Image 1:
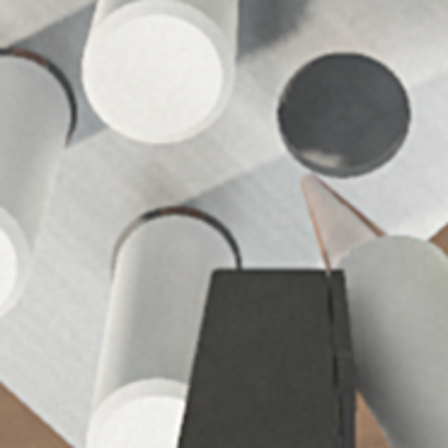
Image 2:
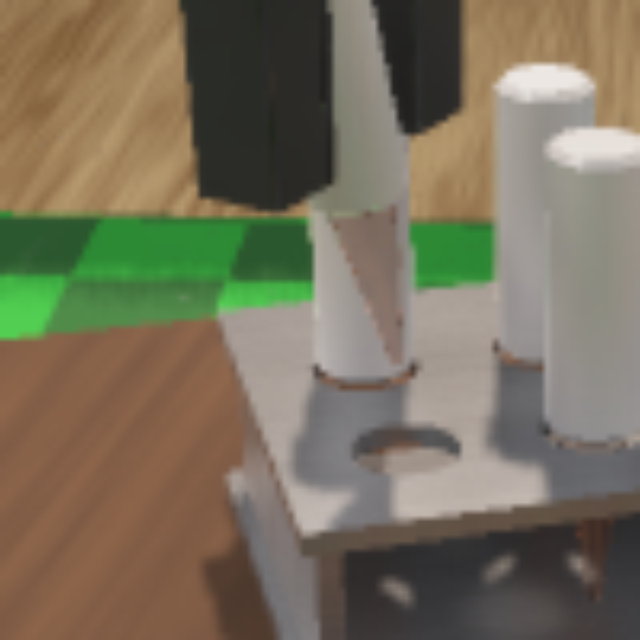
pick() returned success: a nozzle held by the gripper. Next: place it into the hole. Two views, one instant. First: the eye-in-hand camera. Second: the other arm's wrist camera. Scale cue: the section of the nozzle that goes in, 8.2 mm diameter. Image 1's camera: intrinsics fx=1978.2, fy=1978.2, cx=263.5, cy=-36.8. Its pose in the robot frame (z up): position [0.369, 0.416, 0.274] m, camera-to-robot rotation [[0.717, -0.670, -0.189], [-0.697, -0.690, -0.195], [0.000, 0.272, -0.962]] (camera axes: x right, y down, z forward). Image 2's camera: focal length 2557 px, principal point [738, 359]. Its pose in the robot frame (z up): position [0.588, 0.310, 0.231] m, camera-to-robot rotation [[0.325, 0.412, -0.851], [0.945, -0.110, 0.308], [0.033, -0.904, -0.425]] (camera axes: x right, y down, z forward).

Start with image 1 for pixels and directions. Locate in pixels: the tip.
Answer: [308, 181]

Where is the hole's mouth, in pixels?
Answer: [343, 115]

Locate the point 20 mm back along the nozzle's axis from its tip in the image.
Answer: [372, 276]

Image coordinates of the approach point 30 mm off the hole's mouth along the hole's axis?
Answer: [358, 242]

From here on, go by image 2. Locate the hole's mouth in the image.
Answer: [405, 449]

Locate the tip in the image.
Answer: [397, 360]

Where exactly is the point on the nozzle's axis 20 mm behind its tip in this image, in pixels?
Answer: [364, 218]

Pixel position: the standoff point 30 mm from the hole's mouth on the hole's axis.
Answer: [399, 207]

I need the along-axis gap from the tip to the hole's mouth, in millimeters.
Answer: 9

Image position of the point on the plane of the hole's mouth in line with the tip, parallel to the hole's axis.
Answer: [399, 431]

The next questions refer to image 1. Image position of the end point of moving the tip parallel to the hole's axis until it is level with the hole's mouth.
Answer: [306, 145]

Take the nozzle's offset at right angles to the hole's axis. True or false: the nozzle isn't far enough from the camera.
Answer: False

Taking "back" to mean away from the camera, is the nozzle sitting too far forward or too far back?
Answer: too far back

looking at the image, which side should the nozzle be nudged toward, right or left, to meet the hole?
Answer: right

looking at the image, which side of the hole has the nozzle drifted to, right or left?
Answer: left

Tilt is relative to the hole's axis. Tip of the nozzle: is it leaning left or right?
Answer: Left.

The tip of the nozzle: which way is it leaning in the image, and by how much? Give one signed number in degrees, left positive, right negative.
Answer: 14.0°

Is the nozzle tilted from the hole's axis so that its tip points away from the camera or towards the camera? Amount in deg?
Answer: 3.3° towards

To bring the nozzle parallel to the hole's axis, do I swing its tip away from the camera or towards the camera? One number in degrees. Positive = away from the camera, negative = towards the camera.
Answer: 3.3
